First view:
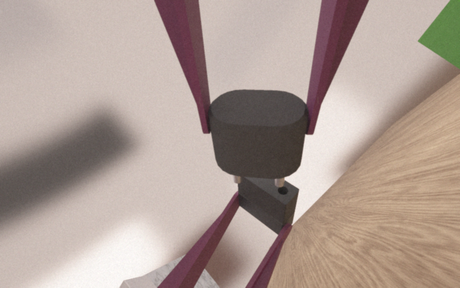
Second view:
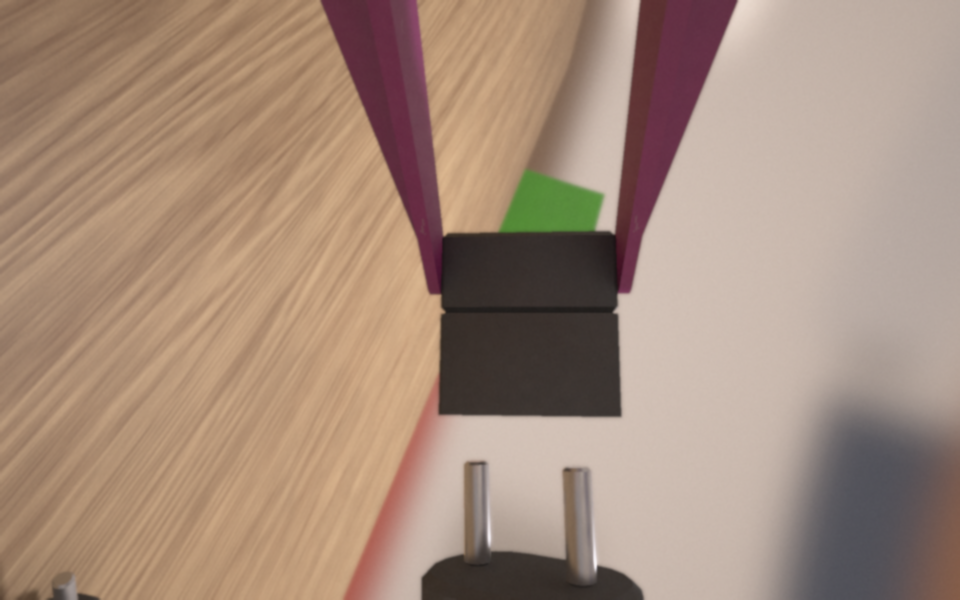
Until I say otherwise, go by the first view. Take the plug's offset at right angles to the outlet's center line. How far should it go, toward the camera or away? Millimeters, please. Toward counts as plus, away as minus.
-7 mm

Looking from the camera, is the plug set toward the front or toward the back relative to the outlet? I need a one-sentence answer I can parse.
It is set toward the front.

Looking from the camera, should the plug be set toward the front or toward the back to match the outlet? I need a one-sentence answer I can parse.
It should be set toward the back.

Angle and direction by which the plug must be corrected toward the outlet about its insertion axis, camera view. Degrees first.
33° clockwise

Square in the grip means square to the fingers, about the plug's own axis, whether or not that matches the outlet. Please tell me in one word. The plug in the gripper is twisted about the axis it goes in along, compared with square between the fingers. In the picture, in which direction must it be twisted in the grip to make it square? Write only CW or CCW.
CCW

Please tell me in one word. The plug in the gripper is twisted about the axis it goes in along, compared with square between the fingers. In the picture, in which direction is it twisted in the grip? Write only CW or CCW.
CW

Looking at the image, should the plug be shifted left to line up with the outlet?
No
